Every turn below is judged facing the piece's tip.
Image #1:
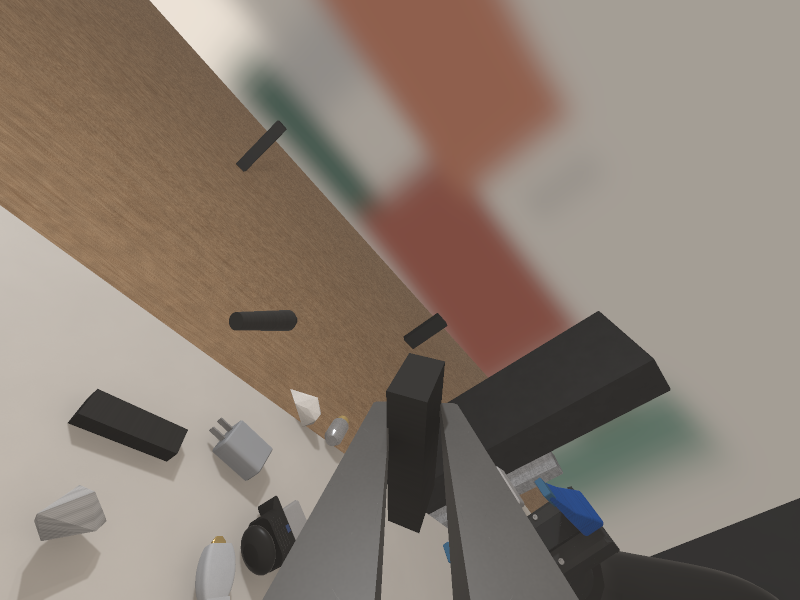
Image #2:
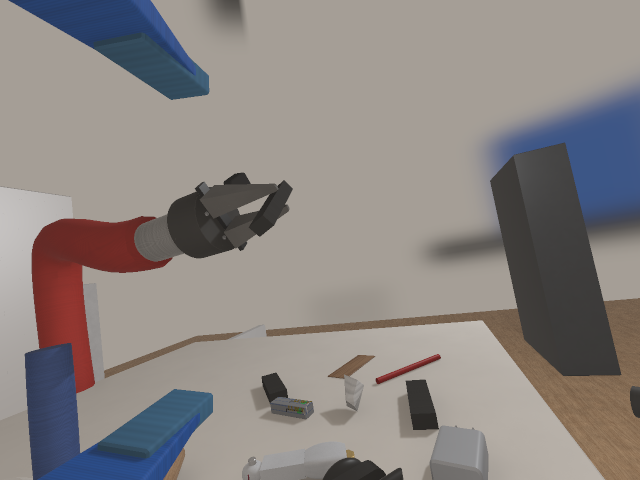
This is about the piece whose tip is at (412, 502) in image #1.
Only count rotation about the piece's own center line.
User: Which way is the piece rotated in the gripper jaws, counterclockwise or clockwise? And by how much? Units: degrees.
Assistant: 20° counterclockwise
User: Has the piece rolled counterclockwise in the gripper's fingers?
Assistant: Yes
